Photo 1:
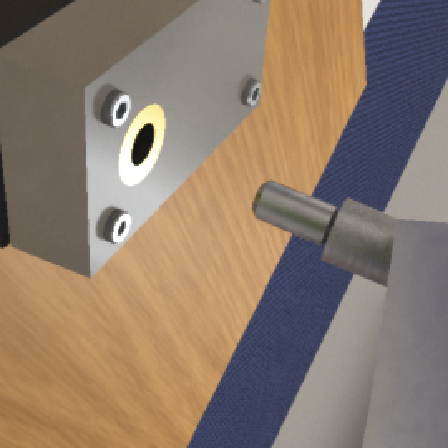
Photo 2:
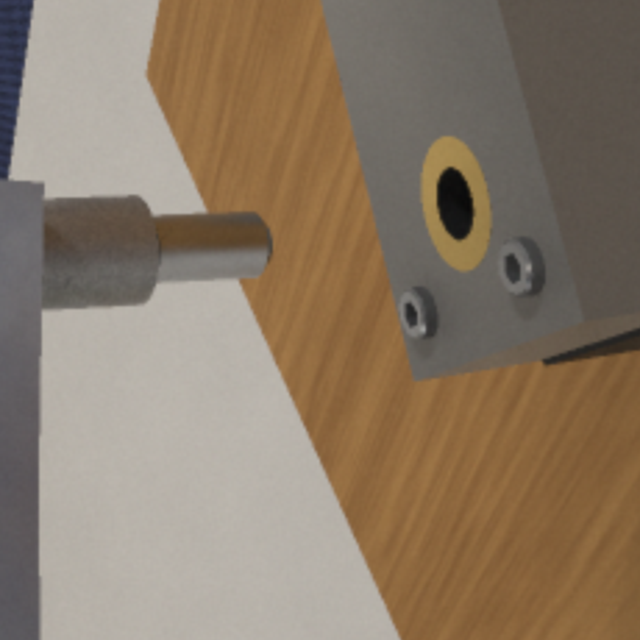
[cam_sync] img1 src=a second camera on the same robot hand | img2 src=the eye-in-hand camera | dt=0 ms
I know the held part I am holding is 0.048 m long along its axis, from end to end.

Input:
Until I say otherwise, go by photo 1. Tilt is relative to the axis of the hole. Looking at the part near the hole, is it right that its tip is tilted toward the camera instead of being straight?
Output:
Yes

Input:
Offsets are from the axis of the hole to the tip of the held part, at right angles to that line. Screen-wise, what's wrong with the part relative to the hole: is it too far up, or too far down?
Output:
It's too far down on the screen.

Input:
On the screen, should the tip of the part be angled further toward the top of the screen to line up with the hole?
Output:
No

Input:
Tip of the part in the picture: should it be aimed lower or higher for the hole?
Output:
lower
